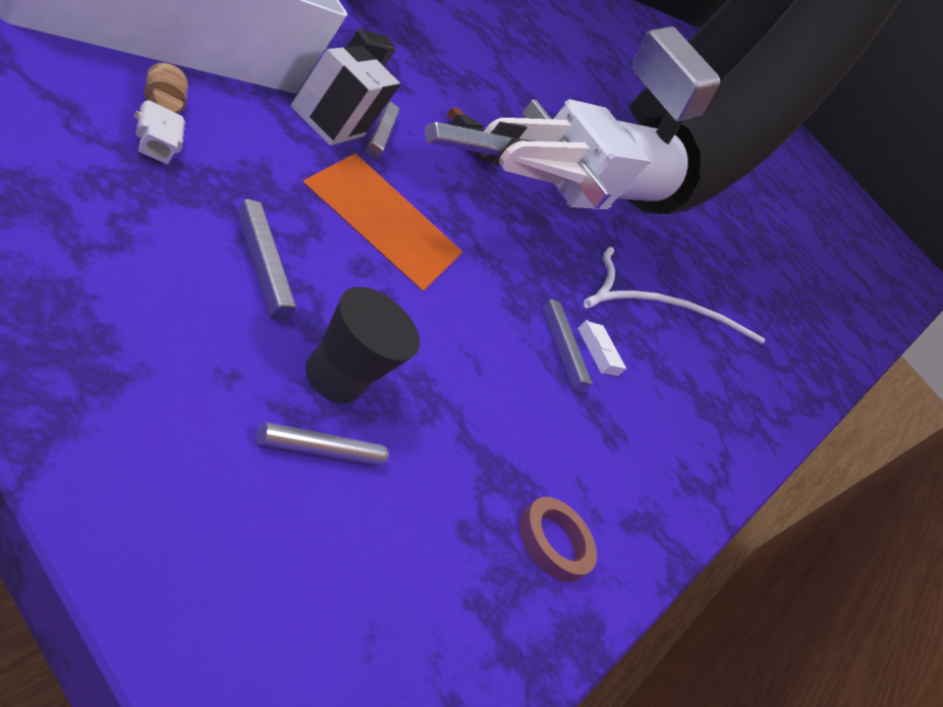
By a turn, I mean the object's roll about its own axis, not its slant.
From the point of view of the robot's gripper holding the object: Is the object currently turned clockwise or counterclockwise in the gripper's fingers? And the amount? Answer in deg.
31 degrees counterclockwise
